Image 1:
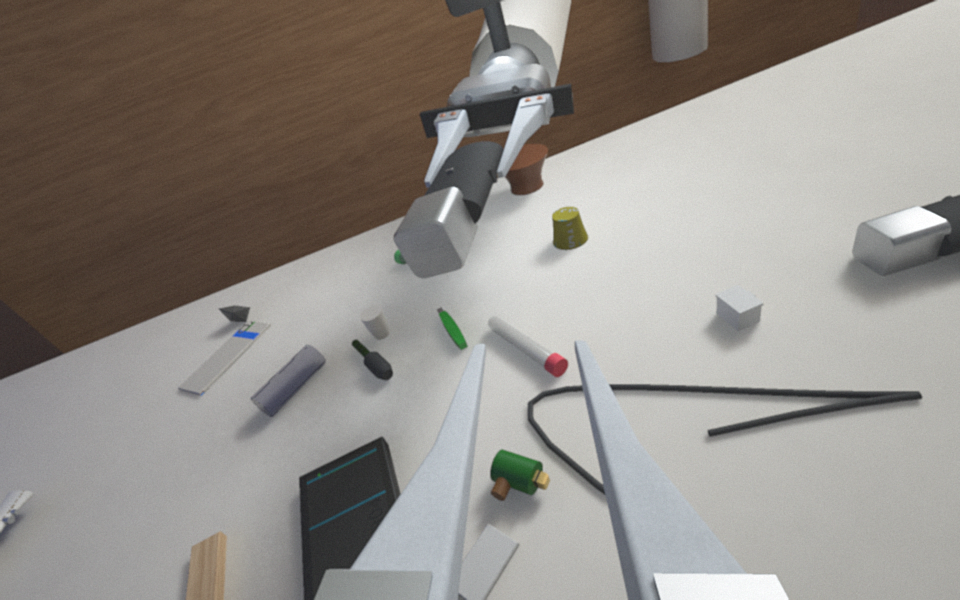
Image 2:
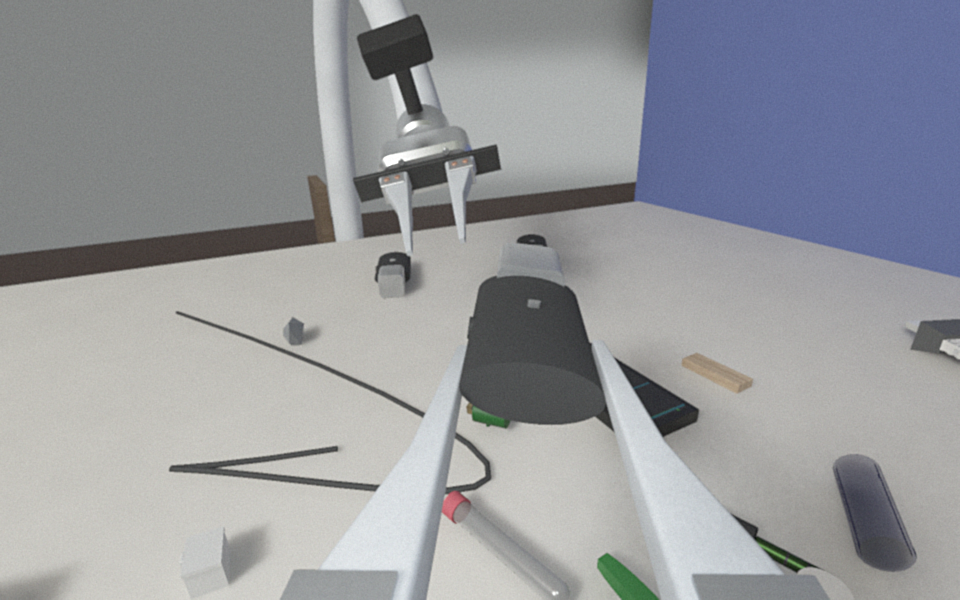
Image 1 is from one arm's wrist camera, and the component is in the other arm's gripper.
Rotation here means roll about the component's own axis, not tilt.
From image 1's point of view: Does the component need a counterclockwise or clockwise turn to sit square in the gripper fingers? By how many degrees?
11° clockwise

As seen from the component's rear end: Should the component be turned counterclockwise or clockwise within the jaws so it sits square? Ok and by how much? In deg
11° counterclockwise

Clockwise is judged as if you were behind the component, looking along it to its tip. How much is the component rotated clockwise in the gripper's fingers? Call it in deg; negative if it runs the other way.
11

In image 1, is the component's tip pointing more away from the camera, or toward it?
Toward

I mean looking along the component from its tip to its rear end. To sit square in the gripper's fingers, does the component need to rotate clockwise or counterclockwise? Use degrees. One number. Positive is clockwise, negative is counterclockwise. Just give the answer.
11
